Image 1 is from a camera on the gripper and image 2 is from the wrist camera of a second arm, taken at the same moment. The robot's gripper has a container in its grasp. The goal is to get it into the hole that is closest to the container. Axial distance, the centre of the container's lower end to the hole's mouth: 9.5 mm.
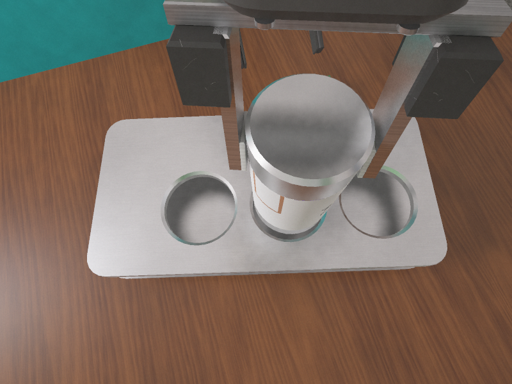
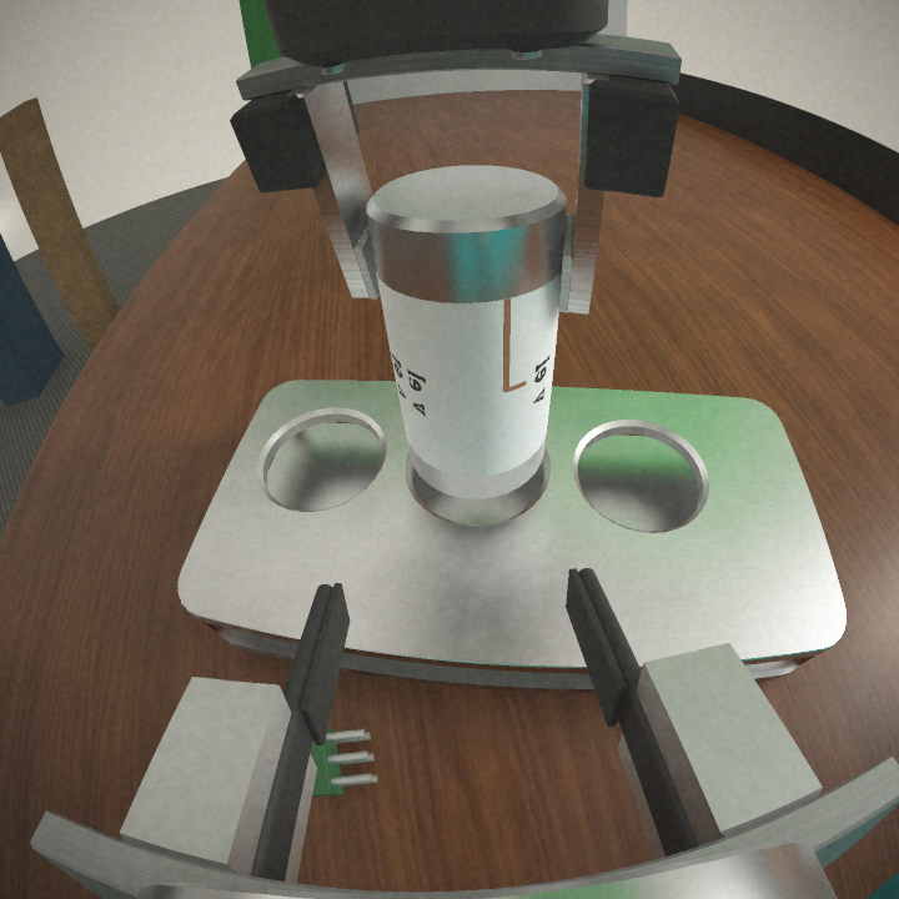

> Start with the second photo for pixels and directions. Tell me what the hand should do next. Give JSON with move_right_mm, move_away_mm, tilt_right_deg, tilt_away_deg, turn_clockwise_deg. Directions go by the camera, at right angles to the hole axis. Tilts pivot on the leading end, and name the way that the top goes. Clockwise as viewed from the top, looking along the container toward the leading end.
{"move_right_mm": 0.0, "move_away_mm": 0.0, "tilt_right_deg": 0, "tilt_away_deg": 0, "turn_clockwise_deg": 0}
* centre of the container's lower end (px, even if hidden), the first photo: [289, 199]
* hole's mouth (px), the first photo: [288, 203]
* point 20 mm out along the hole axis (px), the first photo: [290, 194]
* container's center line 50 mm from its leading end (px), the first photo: [297, 170]
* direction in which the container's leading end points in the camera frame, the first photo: [0.02, 0.32, 0.95]
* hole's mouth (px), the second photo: [477, 464]
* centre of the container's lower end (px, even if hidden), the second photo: [477, 447]
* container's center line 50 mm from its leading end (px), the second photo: [472, 334]
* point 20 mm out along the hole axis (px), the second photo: [476, 427]
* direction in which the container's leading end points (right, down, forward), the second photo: [0.06, 0.68, 0.73]
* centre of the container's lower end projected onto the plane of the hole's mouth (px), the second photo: [477, 464]
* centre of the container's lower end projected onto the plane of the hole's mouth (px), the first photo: [288, 203]
